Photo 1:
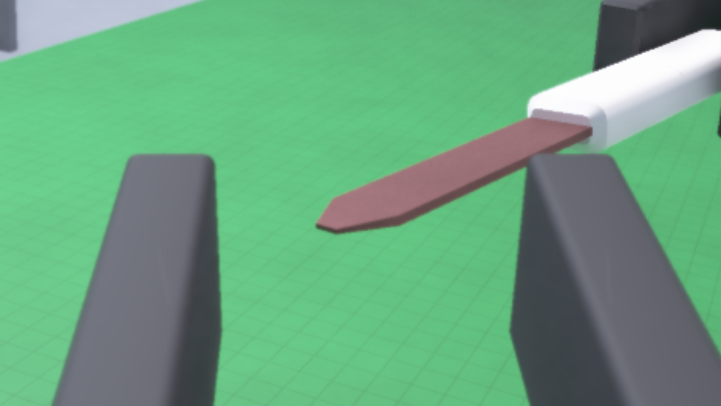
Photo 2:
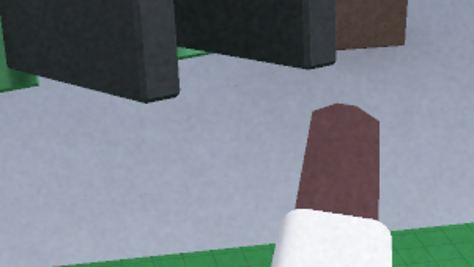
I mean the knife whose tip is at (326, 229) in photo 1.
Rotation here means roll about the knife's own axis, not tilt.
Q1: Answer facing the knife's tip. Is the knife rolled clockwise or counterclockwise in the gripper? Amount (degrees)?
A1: counterclockwise, 7°
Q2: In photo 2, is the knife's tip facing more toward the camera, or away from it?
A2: away
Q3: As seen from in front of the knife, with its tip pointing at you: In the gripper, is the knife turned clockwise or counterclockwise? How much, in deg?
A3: counterclockwise, 7°
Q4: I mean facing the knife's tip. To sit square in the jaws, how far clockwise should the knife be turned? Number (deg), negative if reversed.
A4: 7
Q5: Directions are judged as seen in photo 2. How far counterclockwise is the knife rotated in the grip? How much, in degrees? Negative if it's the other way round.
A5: -7
